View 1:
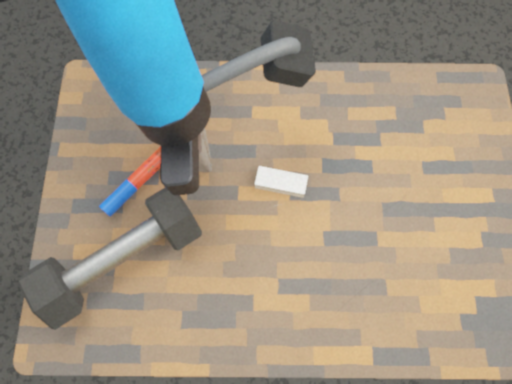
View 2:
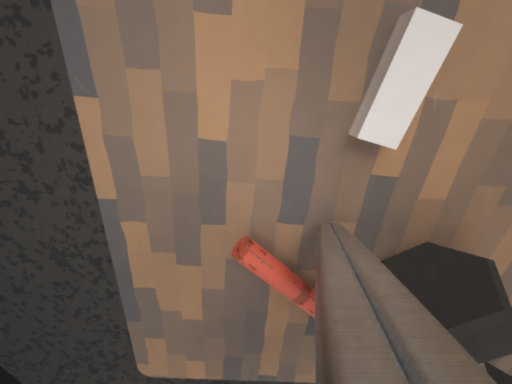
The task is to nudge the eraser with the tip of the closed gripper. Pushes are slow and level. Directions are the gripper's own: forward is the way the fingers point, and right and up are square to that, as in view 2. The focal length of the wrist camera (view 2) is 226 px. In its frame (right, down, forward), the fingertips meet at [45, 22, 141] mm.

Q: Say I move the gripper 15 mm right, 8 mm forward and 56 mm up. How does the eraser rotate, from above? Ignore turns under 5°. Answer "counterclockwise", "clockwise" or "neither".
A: neither

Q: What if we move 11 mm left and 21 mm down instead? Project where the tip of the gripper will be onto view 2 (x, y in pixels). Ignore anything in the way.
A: [306, 251]

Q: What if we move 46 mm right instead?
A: [402, 226]

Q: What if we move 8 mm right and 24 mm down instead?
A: [333, 253]
